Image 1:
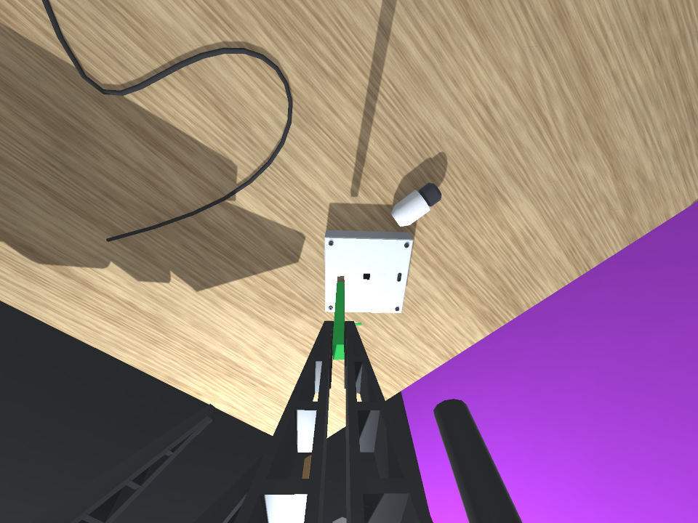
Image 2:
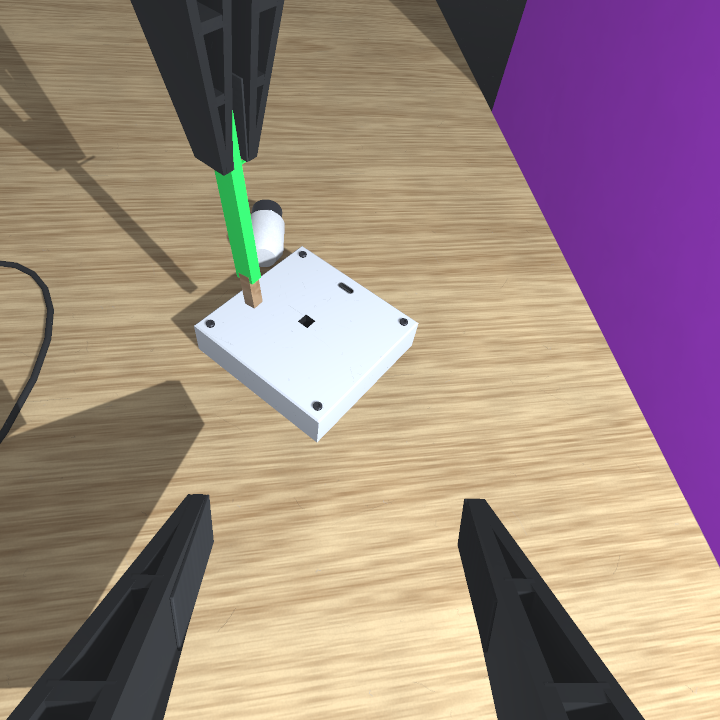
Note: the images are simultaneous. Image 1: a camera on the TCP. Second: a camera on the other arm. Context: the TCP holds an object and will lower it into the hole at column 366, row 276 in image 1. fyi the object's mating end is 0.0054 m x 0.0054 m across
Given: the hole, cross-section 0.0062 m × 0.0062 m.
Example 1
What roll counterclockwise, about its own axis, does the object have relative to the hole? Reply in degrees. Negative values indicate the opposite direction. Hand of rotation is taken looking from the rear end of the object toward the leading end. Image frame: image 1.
+4

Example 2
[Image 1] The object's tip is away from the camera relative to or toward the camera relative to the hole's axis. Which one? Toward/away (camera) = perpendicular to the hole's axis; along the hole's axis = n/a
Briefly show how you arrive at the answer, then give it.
Image 1: leading end at [341, 279], hole at [366, 276]
Image 2: leading end at [253, 302], hole at [306, 321]
Let g be the gap along the axis, d the offset away from image 1's camera, and s the offset to the right in image 1
s ≈ -22.1 mm
In image 1 it looks -1.4 mm out along the axis: 0.49 g + 0.87 d + 0.09 s = -1.4
In image 2 it looks 6.9 mm out along the axis: 0.63 g - 0.42 d + 0.65 s = 6.9
Solving: g = 24.9 mm, d = -13.3 mm
=> Toward

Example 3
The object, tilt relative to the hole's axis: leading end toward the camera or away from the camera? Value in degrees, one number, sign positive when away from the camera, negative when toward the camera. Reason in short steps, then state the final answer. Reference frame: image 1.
Leading end at [341, 279]
50 mm back along its center line: [339, 311]
If it were straight, that would be at [340, 319]
The difference has a component of 7.4 px toward the camera
At about 1.32 px/mm, that's 7.4 / 1.32 = 5.6 mm
Its rear end leans asin(5.6 / 50) = 6° that way, so its leading end points away from the camera
=> +6

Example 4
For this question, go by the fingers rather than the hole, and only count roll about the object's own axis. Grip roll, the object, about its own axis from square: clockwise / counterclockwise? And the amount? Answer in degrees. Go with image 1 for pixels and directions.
4° counterclockwise
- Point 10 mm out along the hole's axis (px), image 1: [367, 282]
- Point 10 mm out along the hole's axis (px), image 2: [307, 307]
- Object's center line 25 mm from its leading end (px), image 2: [245, 258]
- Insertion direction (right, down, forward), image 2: [-0.11, 0.57, 0.81]
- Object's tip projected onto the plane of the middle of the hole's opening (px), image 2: [256, 337]
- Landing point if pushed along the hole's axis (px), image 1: [341, 265]
